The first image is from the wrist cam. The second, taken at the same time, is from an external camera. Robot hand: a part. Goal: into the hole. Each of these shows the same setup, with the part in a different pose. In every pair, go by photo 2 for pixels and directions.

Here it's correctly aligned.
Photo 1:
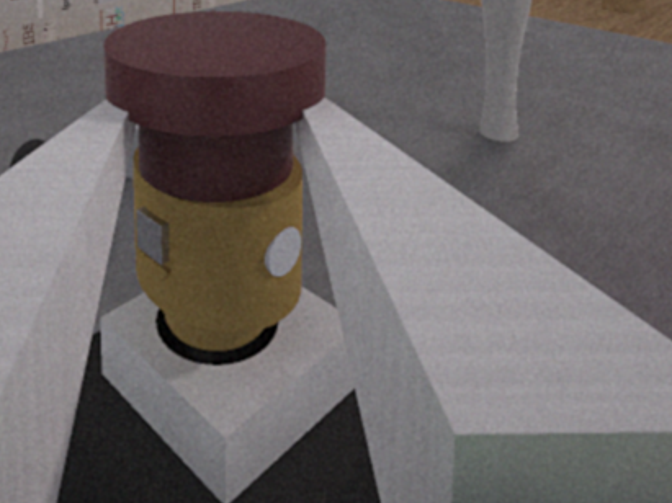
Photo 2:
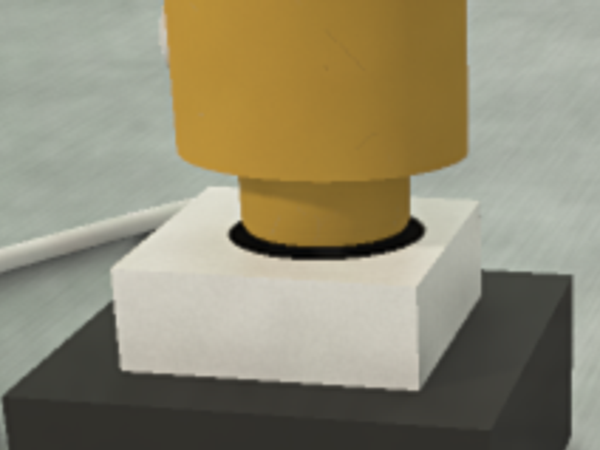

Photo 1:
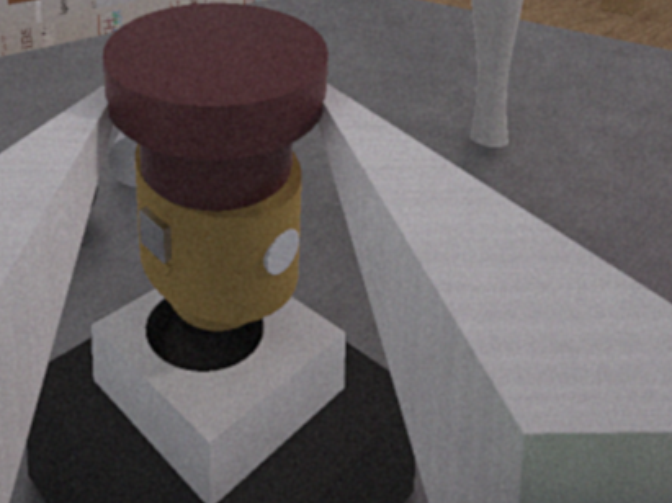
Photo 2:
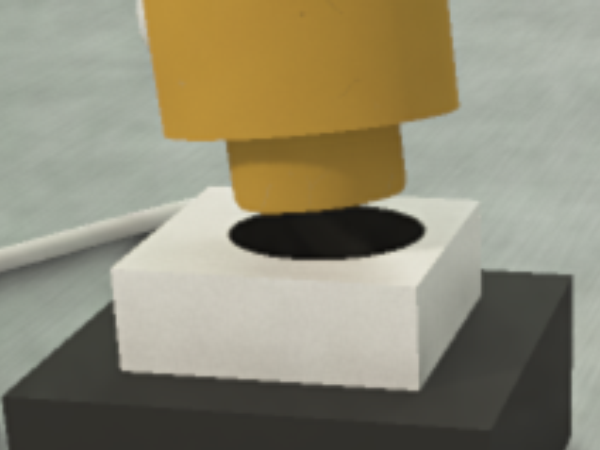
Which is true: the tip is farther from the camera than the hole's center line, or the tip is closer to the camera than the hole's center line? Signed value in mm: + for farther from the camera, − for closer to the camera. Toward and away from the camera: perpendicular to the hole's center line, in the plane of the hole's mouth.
-6.2
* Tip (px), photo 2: [321, 198]

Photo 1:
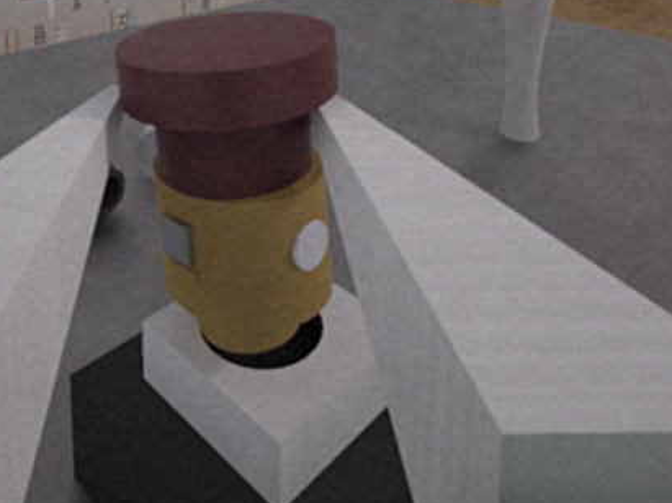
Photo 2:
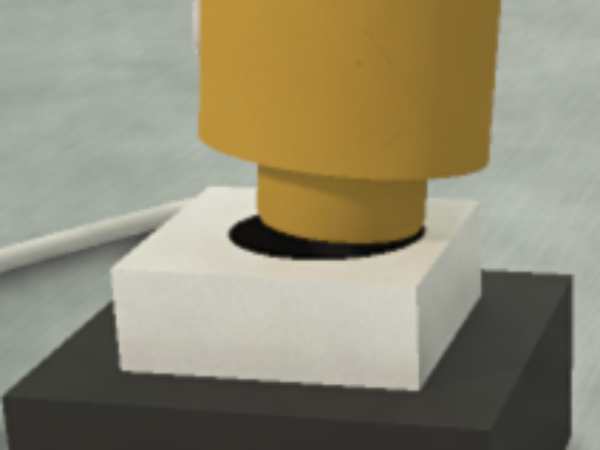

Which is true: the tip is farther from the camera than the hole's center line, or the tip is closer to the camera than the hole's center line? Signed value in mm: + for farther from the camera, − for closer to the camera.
1.6
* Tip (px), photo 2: [340, 220]
